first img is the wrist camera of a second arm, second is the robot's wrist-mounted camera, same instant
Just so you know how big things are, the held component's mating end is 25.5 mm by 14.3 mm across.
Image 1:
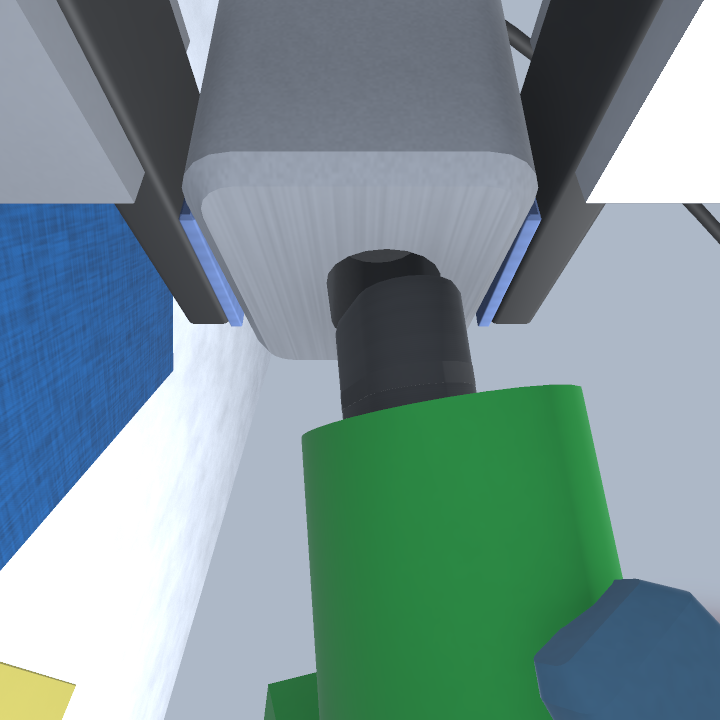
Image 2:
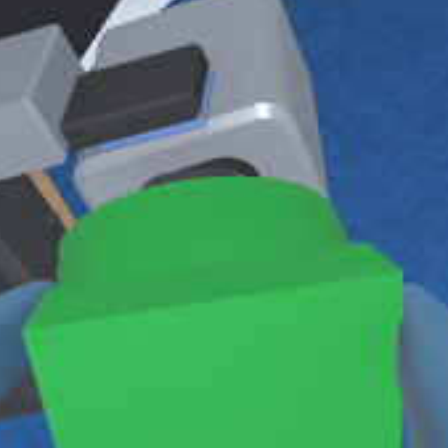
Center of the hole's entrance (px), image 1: (381, 303)
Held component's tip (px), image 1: (391, 309)
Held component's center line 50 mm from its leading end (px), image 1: (437, 693)
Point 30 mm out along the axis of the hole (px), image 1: (385, 508)
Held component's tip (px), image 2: (193, 196)
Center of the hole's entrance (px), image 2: (203, 193)
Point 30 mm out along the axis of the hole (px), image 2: (202, 283)
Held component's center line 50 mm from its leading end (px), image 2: (219, 331)
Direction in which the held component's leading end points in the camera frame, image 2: [-0.23, -0.55, 0.80]
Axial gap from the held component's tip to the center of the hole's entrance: 0.20 cm
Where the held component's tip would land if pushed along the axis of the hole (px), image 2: (193, 191)
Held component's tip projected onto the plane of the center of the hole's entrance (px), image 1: (391, 297)
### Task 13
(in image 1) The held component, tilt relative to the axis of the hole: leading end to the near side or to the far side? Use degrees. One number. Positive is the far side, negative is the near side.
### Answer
-9
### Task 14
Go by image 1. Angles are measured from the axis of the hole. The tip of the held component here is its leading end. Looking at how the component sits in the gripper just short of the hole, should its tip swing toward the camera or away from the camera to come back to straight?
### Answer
Its tip should swing 9° away from the camera.
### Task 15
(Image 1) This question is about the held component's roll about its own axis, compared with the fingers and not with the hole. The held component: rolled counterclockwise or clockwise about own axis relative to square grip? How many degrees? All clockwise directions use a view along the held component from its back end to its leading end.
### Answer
Counterclockwise, 2°
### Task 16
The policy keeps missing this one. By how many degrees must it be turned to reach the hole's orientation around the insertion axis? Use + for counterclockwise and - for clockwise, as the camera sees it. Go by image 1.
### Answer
17°
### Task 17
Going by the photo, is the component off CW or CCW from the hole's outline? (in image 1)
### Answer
It's off 17° CW.
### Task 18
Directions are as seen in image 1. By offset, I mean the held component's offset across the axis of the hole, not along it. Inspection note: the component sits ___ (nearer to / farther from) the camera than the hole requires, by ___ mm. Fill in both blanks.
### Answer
Nearer to, 1.6 mm
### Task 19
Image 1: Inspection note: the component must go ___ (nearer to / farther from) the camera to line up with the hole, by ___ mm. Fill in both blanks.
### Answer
Farther from, 1.6 mm
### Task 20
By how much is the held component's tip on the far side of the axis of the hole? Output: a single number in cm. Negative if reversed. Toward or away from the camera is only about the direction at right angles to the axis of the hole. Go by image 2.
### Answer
-0.06
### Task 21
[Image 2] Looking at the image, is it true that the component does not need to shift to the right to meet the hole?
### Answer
No
